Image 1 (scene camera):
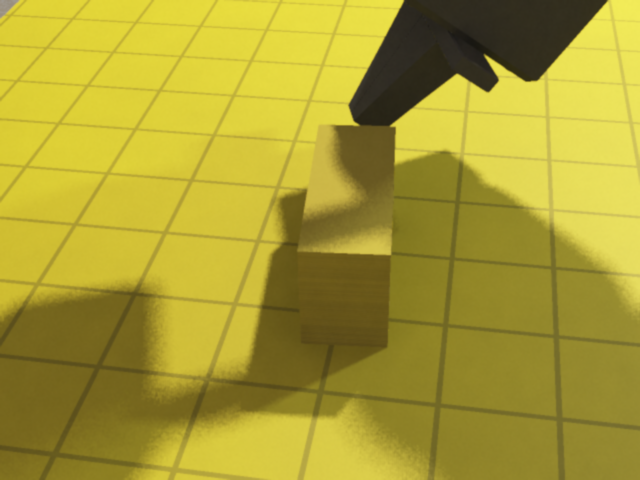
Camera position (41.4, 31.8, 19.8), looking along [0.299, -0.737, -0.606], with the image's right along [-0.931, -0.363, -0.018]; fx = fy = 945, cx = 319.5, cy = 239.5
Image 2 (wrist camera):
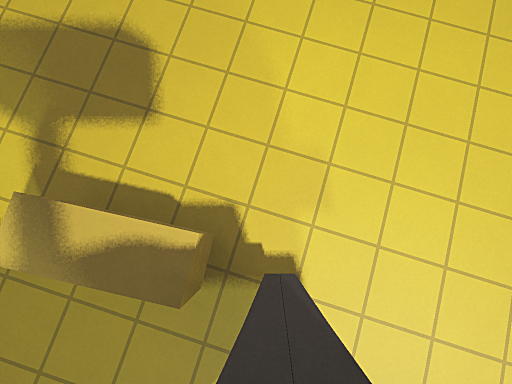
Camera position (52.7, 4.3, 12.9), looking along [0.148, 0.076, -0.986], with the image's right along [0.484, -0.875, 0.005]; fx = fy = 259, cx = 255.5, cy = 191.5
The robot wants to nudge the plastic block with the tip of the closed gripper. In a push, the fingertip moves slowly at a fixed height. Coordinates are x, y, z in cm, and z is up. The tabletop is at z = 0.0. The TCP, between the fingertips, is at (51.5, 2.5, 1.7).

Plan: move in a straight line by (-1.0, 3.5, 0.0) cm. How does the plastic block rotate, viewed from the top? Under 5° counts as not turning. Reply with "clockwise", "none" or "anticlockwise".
none

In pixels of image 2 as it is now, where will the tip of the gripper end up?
(193, 263)

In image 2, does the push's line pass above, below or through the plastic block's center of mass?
Through it
